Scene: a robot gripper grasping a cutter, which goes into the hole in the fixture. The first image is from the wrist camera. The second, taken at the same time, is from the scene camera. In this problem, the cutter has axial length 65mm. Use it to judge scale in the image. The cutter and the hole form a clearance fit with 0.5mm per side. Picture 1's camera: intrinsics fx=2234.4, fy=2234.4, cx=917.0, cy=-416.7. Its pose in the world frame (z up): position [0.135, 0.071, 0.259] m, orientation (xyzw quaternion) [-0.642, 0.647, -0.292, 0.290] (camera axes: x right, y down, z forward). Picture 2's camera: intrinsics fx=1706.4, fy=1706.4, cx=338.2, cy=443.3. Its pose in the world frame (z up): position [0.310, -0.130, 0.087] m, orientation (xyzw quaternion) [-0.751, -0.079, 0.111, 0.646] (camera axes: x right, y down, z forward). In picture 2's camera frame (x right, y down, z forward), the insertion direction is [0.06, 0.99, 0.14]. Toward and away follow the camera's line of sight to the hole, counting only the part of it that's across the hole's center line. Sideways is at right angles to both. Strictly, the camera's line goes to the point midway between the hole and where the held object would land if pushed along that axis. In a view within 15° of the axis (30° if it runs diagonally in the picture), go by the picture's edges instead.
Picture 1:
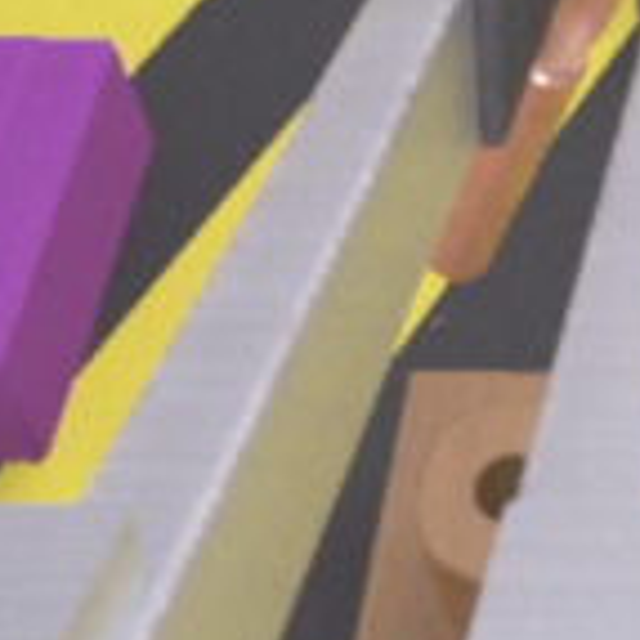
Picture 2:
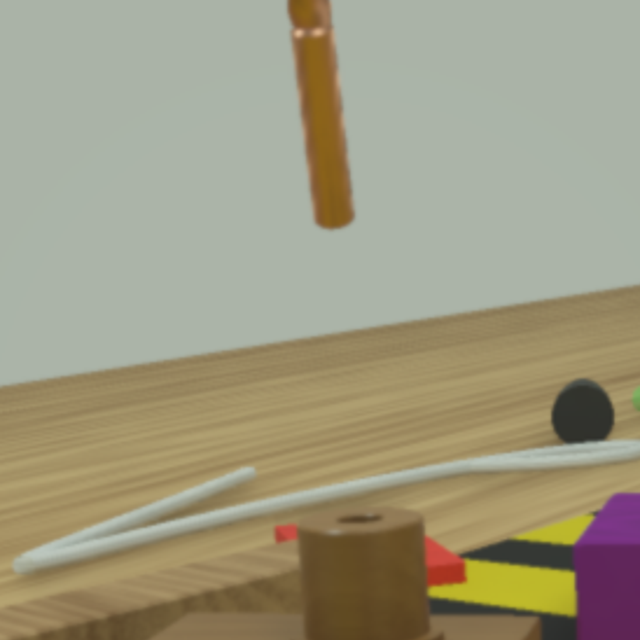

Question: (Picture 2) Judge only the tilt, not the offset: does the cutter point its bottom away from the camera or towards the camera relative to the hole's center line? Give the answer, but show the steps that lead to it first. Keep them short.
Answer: If it were straight, the cutter would be seen about 89° from end-on
It's seen about 66° from end-on
Its upper end leans 89 - 66 = 23° towards the camera, so its bottom points away from the camera
Answer: away
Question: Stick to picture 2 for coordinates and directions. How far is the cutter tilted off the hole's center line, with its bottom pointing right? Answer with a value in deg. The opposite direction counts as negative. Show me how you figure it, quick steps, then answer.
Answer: Bottom at x=334, y=222
30 mm back along its center line: x=310, y=21
If it were straight, that would be at x=321, y=11
The difference has a component of 10.6 px left
At about 7.16 px/mm, that's 10.6 / 7.16 = 1.5 mm
Its upper end leans asin(1.5 / 30) = 3° that way, so its bottom points right
Answer: +3
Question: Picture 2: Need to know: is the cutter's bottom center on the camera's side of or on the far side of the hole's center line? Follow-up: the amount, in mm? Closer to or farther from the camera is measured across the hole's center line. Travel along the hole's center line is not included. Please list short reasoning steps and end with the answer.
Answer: Picture 2: bottom at x=334, y=222, hole at x=360, y=518
Picture 1: bottom at x=453, y=254, hole at x=508, y=486
Let g be the gap along the axis, d the offset away from picture 2's camera, and s the offset to the right in picture 2
s ≈ -0.9 mm
In picture 2 it looks 43.1 mm out along the axis: 0.98 g + 0.18 d = 43.1
In picture 1 it looks 0.3 mm across the axis (right is positive): -1.0 d + 0.09 s = 0.3
Solving: g = 44.0 mm, d = -0.4 mm
Answer: camera's side, 0.4 mm
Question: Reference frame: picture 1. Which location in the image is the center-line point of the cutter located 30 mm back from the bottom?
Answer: x=556, y=46
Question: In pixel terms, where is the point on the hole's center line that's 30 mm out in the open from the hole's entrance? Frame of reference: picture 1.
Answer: x=468, y=330
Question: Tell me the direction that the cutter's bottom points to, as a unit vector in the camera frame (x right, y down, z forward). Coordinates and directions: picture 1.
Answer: [-0.39, 0.73, 0.56]
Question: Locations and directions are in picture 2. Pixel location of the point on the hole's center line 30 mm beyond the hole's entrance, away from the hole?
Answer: x=347, y=317
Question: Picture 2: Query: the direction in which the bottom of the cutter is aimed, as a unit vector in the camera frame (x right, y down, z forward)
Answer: [0.11, 0.85, 0.52]
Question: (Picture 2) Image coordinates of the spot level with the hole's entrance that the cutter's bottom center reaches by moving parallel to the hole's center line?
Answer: x=353, y=519
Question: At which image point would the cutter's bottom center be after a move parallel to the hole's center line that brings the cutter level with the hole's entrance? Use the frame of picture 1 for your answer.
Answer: x=513, y=494
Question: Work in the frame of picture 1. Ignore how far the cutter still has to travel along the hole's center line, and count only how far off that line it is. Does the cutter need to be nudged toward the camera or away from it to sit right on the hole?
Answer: Away from it
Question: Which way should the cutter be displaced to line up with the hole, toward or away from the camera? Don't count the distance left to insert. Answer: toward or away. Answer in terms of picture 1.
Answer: away
